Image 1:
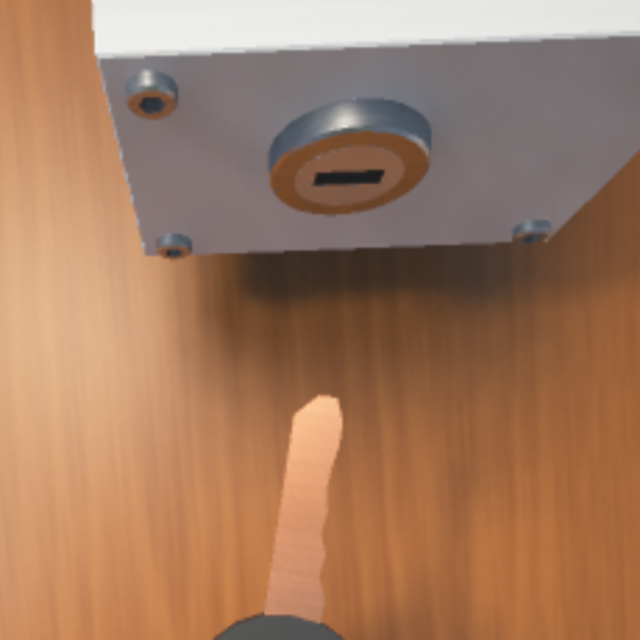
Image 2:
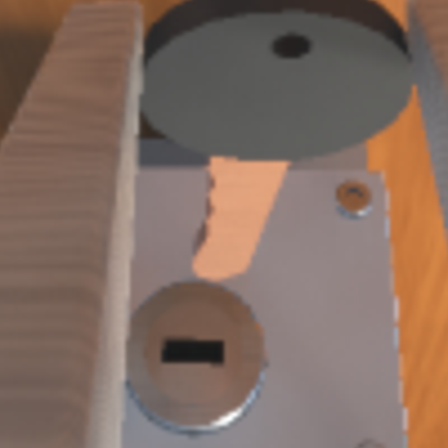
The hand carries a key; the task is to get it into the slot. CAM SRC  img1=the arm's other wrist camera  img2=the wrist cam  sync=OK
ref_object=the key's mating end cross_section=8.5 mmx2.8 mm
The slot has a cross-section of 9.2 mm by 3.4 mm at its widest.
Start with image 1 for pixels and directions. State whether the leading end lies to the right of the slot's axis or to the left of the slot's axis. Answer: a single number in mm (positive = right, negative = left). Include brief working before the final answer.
Leading end at (327, 398), slot at (348, 177)
Gap along the axis ≈ 28.2 mm
Pushed straight in, it lands at (323, 187)
Its miss has a component of 25.8 px left
Scale that way ≈ 7.52 px/mm
Offset = 25.8 / 7.52 = 3.4 mm
Answer: -3.4
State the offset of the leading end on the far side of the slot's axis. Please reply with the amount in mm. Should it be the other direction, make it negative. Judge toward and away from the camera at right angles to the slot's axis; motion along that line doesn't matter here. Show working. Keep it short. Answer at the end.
Image 1: leading end at (327, 398), slot at (348, 177)
Image 2: leading end at (209, 268), slot at (193, 351)
Let g be the gap along the axis, d the offset away from image 1's camera, and s the offset to the right in image 1
s ≈ -3.4 mm
In image 1 it looks 26.0 mm out along the axis: 0.9 g + 0.45 d + 0.01 s = 26.0
In image 2 it looks 9.5 mm out along the axis: 0.28 g + 0.96 d = 9.5
Solving: g = 28.1 mm, d = 1.7 mm
Answer: 1.7
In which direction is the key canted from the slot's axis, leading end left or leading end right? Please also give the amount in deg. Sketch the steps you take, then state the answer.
Leading end at (327, 398)
30 mm back along its center line: (293, 606)
If it were straight, that would be at (330, 610)
The difference has a component of 37.6 px left
At about 6.83 px/mm, that's 37.6 / 6.83 = 5.5 mm
Its tail end leans asin(5.5 / 30) = 11° that way, so its leading end points right
Answer: 11° right
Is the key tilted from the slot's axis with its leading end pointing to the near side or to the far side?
Near side
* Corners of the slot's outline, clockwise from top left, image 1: (316, 172), (385, 169), (379, 183), (312, 185)
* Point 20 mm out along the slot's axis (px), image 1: (350, 332)
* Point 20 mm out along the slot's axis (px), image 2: (187, 306)
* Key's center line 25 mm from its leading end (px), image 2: (241, 173)
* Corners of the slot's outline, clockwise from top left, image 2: (162, 338), (224, 340), (224, 364), (161, 362)
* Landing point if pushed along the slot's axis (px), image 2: (214, 336)
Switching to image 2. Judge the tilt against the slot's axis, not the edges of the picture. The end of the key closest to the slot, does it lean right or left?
It leans left.
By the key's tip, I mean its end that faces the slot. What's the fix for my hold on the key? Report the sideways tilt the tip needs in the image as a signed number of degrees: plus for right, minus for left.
10°
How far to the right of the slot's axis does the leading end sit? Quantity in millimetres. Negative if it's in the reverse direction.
3.4
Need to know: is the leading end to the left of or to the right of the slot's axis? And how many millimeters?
3.4 mm right
